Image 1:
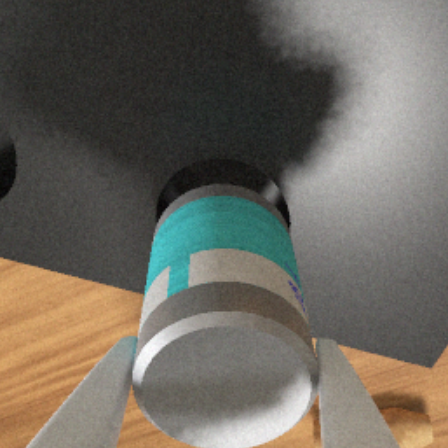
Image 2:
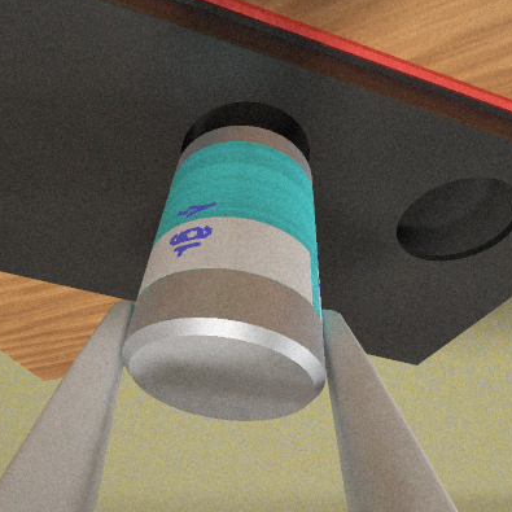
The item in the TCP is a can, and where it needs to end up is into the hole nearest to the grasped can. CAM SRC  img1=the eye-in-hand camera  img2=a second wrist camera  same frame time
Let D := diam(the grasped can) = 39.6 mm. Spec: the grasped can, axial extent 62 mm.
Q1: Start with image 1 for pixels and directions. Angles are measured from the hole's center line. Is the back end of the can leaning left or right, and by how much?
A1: Right, 5°
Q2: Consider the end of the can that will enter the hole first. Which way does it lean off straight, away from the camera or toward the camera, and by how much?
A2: Away from the camera, 3°
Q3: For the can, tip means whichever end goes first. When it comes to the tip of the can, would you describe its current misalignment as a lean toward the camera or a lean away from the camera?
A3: Away
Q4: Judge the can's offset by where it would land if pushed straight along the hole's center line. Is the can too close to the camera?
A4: No.
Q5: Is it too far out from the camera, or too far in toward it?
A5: Too far out from the camera, 0.9 mm.
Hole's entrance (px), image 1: [223, 225]
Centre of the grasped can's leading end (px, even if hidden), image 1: [223, 247]
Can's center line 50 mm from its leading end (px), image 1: [226, 358]
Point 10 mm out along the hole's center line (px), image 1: [221, 242]
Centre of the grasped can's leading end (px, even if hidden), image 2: [243, 178]
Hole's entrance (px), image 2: [244, 159]
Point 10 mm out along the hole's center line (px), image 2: [245, 178]
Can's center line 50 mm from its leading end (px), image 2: [225, 329]
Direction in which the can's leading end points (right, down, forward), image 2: [0.13, -0.68, 0.72]
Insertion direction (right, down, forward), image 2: [0.05, -0.66, 0.75]
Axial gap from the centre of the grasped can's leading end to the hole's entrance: 11.2 mm
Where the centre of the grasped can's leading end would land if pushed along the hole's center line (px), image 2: [242, 156]
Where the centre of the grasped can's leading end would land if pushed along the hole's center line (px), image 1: [225, 228]
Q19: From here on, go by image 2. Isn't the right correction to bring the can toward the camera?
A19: No
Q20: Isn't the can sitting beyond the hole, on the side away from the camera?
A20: No
